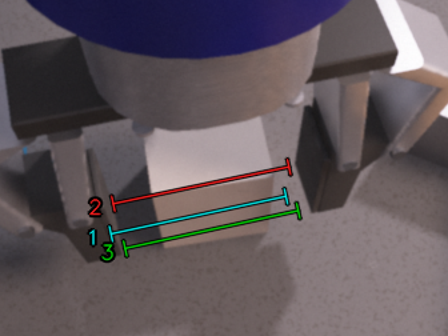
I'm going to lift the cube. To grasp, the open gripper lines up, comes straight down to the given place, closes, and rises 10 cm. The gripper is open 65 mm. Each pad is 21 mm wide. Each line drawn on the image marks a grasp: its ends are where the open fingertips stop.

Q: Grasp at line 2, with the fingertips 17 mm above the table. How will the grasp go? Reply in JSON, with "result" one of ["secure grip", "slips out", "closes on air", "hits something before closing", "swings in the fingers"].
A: {"result": "secure grip"}
